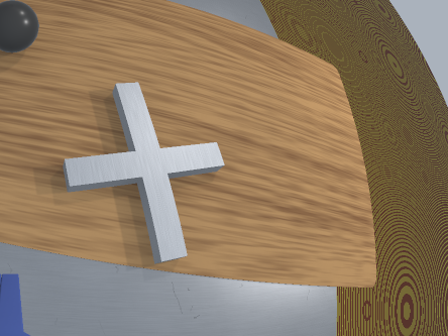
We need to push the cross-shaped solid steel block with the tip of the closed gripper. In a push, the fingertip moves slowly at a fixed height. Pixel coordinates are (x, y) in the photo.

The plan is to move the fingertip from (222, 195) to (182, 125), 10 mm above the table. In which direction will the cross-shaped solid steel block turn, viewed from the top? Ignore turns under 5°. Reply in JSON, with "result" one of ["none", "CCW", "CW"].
{"result": "CCW"}

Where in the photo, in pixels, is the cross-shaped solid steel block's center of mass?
(148, 165)

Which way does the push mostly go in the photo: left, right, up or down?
up
